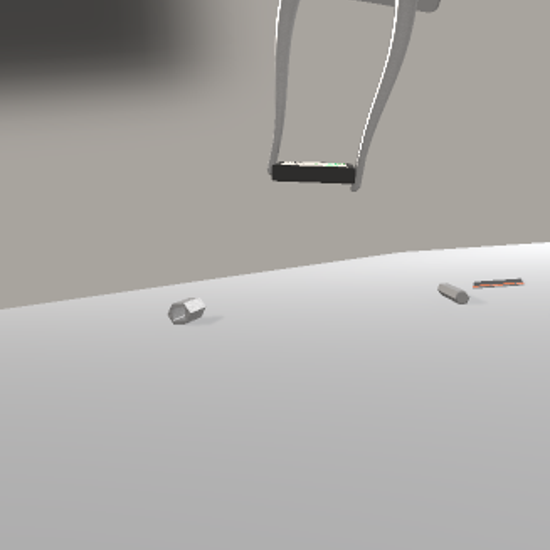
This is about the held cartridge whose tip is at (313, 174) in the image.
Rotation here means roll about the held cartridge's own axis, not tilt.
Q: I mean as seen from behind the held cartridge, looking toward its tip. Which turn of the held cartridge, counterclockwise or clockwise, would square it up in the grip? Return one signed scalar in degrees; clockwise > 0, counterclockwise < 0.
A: -9
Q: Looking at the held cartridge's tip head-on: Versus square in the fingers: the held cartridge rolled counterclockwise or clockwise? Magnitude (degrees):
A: 9° counterclockwise
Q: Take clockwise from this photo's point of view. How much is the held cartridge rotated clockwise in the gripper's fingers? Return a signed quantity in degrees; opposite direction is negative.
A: -9
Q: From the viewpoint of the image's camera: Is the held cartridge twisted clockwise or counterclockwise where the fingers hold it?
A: counterclockwise
